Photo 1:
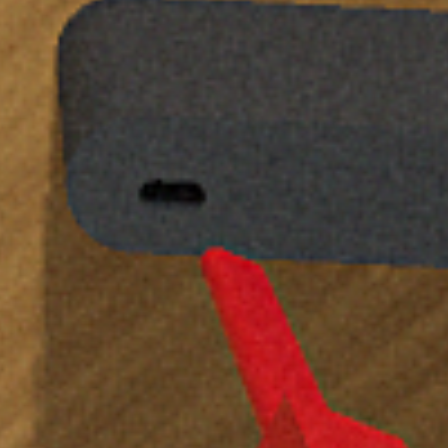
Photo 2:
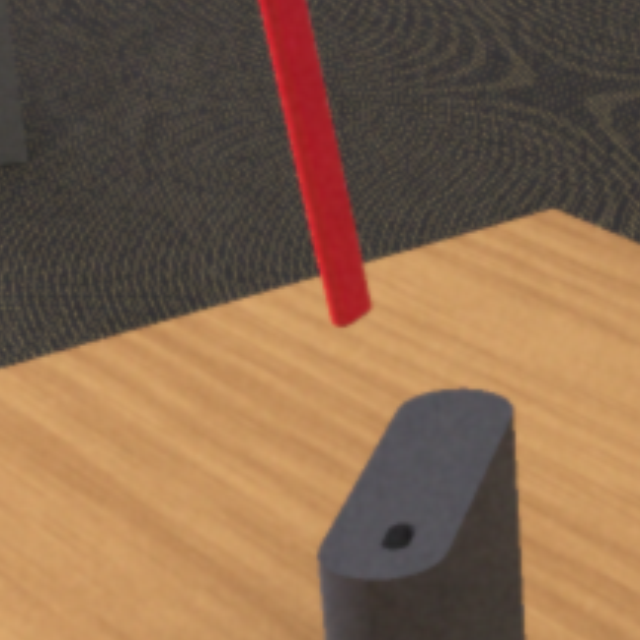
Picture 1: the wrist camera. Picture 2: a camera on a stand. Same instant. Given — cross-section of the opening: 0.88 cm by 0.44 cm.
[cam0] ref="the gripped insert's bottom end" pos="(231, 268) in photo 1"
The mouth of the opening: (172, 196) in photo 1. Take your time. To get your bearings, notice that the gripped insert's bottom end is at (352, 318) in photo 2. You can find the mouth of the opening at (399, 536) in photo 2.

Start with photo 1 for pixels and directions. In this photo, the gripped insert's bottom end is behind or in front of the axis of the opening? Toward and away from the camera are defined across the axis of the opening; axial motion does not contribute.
in front
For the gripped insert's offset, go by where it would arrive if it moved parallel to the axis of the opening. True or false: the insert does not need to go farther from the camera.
False
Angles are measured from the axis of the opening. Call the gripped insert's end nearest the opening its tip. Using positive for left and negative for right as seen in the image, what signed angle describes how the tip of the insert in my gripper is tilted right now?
3°
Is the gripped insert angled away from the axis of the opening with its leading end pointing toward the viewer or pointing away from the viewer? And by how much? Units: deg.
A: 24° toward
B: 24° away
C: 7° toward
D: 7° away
D
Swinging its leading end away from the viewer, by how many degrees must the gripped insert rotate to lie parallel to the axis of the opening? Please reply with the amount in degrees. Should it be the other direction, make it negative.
-7
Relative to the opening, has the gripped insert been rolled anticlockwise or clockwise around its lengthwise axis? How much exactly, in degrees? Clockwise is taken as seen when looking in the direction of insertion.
20° clockwise
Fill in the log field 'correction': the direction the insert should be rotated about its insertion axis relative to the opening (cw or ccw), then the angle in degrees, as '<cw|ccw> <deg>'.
ccw 20
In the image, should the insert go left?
Yes
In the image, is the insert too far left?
No
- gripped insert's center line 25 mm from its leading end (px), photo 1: (261, 341)
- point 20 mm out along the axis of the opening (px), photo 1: (185, 260)
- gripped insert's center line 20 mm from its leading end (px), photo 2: (324, 190)
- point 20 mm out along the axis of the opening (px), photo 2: (390, 415)
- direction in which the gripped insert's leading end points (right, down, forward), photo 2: [0.15, 0.90, 0.41]
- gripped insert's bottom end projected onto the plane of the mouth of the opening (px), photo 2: (369, 523)
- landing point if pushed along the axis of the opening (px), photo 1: (204, 158)
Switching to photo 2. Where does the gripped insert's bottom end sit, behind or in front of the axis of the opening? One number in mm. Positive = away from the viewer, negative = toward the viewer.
5
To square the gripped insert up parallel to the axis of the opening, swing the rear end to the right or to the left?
right
